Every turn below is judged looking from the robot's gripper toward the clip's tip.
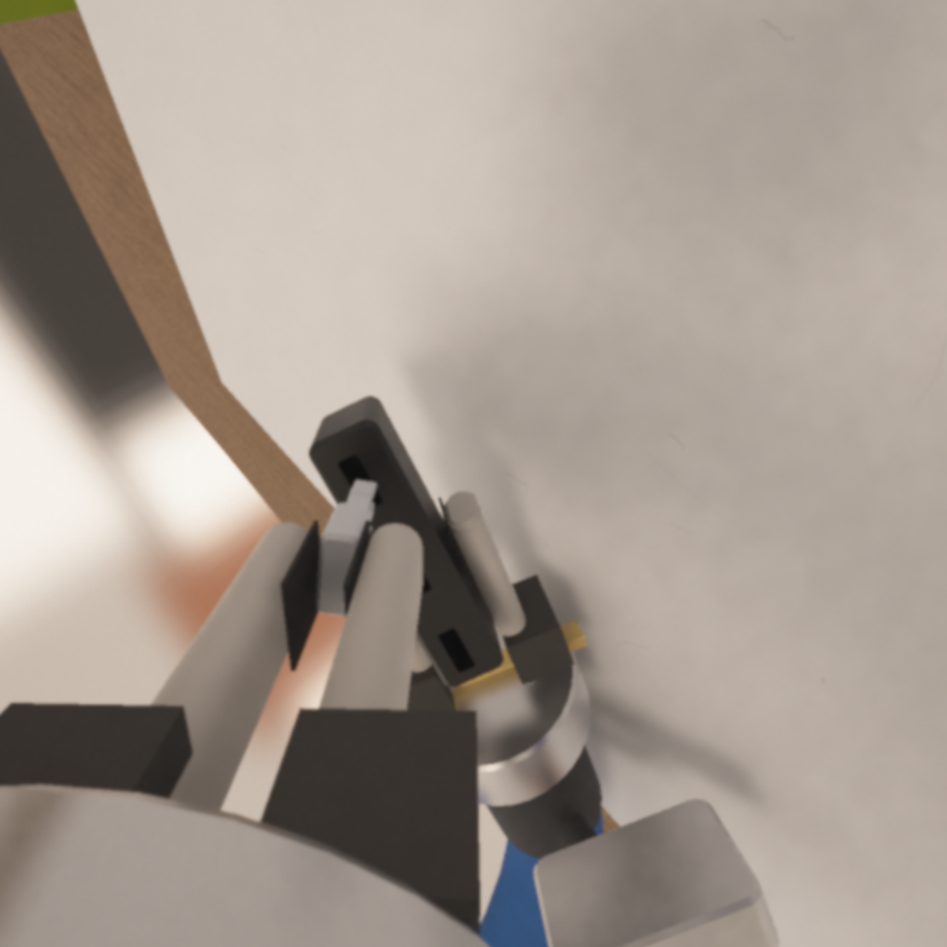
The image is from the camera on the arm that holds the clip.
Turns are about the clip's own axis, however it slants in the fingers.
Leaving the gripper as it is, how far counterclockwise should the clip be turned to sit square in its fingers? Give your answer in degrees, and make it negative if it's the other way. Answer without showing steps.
8
